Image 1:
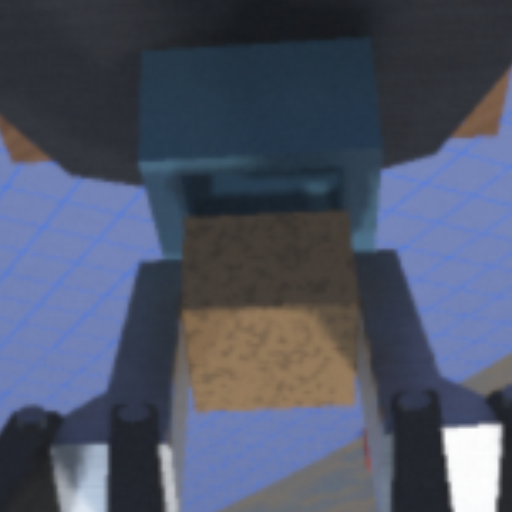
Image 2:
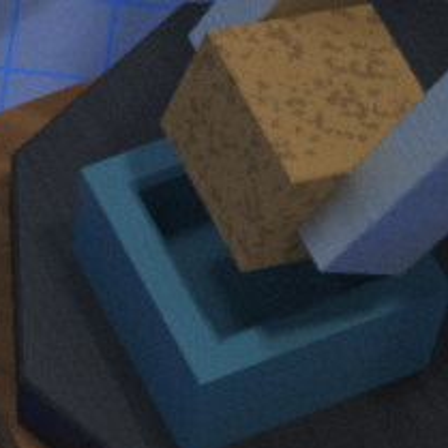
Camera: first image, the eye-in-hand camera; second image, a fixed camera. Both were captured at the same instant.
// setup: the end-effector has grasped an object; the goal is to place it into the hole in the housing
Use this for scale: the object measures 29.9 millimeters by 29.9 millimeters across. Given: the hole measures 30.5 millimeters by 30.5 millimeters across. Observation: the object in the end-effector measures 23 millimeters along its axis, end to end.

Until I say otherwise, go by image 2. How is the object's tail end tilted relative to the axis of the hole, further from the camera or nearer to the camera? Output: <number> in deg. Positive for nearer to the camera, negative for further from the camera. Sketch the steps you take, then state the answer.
Leading end at [280, 182]
20 mm back along its center line: [327, 100]
If it were straight, that would be at [295, 109]
The difference has a component of 17.0 px further from the camera
At about 5.44 px/mm, that's 17.0 / 5.44 = 3.1 mm
Its tail end leans asin(3.1 / 20) = 9° that way, so its leading end points nearer to the camera
=> -9
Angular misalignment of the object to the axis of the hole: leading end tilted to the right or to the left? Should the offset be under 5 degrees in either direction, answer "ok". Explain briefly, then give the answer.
Leading end at [280, 182]
20 mm back along its center line: [327, 100]
If it were straight, that would be at [295, 109]
The difference has a component of 29.3 px to the right
At about 6.68 px/mm, that's 29.3 / 6.68 = 4.4 mm
Its tail end leans asin(4.4 / 20) = 13° that way, so its leading end points to the left
=> Left
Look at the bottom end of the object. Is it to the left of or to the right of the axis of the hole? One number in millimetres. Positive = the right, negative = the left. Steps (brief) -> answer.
Leading end at [280, 182], hole at [264, 227]
Gap along the axis ≈ 12.3 mm
Pushed straight in, it lands at [271, 225]
Its miss has a component of 6.8 px to the right
Scale that way ≈ 6.27 px/mm
Offset = 6.8 / 6.27 = 1.1 mm
=> 1.1
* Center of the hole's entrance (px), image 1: [265, 215]
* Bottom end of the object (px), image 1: [268, 267]
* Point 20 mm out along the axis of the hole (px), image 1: [270, 307]
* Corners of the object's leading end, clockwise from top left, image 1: [186, 217], [345, 210], [343, 312], [197, 319]
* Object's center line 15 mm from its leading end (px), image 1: [271, 328]
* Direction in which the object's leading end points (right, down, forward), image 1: [-0.02, -0.60, 0.80]
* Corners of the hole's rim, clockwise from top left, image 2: [137, 186], [305, 123], [393, 269], [220, 335]
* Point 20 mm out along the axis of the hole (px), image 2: [278, 157]
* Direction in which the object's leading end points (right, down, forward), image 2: [-0.21, 0.53, 0.82]
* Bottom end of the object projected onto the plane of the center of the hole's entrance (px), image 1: [265, 211]
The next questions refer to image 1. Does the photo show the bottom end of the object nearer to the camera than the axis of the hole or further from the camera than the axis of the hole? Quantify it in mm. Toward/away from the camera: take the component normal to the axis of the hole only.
1.3 mm nearer
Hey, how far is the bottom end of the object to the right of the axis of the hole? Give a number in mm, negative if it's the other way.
0.0
